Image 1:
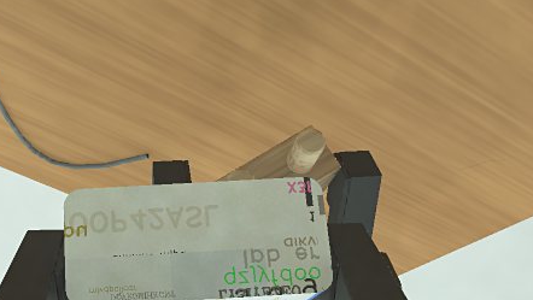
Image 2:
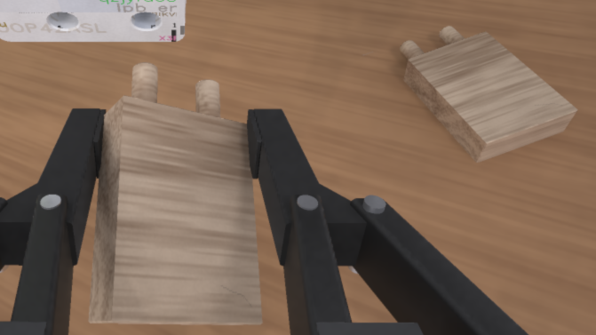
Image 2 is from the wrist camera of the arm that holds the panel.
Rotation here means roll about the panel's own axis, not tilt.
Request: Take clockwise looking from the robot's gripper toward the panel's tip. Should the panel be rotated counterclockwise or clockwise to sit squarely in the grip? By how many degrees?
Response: Counterclockwise, 28 deg

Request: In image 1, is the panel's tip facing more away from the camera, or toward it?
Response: Toward
